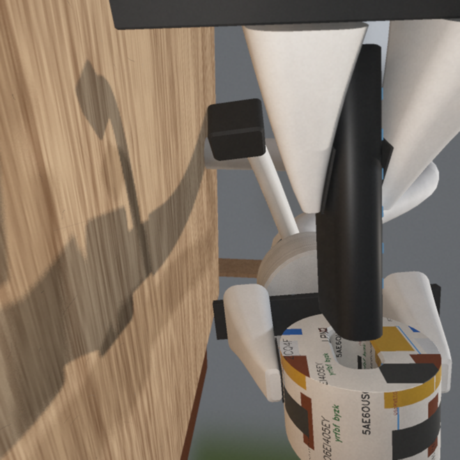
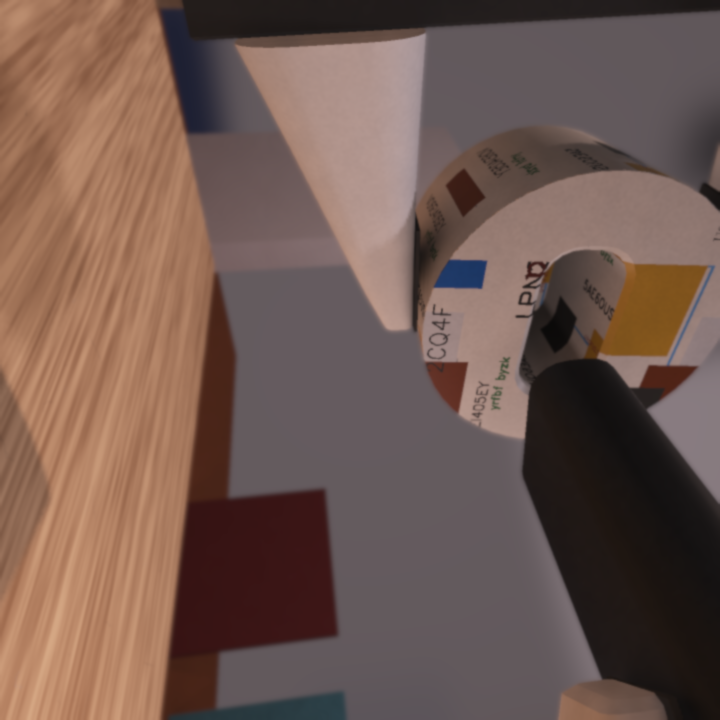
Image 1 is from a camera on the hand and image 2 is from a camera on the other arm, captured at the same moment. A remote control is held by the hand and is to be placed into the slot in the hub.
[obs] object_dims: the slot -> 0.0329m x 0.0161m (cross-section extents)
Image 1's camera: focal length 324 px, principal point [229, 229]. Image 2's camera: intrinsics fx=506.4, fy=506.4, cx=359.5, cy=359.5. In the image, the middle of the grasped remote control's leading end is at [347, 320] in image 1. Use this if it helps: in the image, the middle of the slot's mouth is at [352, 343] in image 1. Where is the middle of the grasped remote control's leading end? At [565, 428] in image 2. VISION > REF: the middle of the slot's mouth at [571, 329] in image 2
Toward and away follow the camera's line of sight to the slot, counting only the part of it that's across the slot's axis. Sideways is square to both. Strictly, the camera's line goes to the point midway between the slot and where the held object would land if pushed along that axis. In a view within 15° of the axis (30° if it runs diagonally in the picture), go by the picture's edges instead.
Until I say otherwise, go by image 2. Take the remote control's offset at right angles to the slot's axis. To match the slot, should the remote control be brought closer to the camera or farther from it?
Closer
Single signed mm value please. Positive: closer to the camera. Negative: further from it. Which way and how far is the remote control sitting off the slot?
-7
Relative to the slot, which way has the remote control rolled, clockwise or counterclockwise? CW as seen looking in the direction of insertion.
Counterclockwise
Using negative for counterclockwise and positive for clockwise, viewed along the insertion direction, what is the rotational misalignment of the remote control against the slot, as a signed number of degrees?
-9°
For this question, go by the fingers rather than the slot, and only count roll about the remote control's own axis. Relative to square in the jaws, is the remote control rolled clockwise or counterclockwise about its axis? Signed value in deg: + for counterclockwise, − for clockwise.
0
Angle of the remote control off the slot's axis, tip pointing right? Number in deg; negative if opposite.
-1
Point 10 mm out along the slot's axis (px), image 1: [351, 321]
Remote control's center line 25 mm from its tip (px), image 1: [346, 254]
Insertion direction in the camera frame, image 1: [0.09, 0.98, 0.16]
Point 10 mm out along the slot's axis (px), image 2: [590, 358]
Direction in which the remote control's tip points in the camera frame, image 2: [-0.03, -0.56, 0.82]
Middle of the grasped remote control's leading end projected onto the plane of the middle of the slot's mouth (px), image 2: [538, 376]
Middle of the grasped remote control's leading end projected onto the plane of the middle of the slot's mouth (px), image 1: [349, 360]
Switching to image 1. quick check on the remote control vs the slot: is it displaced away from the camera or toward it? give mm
toward the camera, 12 mm
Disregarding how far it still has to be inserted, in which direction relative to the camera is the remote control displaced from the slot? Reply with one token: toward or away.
toward
